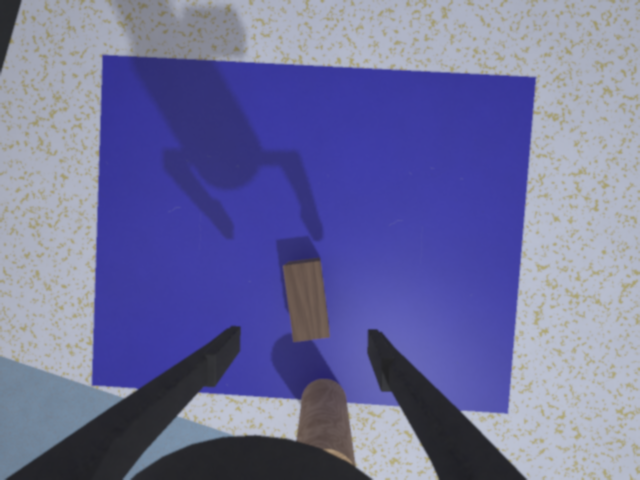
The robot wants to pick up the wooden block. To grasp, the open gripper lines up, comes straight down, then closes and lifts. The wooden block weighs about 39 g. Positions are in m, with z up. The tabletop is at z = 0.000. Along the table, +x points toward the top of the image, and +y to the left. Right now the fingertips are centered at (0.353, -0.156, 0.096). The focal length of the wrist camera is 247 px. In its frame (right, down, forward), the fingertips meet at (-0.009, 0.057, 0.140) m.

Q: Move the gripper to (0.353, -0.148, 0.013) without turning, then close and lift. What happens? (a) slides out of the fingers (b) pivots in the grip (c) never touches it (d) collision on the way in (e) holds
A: e

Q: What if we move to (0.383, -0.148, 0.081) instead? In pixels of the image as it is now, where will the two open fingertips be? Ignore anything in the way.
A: (235, 280) and (349, 283)

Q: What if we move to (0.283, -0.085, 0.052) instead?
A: (169, 403) and (262, 405)

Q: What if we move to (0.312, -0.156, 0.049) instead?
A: (262, 364) and (355, 367)

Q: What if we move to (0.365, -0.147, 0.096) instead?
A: (224, 316) and (350, 319)

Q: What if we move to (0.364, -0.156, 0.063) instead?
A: (257, 302) and (359, 304)

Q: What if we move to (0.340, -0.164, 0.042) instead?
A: (274, 324) and (365, 327)

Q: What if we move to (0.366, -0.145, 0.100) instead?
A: (219, 316) and (348, 319)

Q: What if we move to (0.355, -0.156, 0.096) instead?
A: (240, 334) and (367, 337)
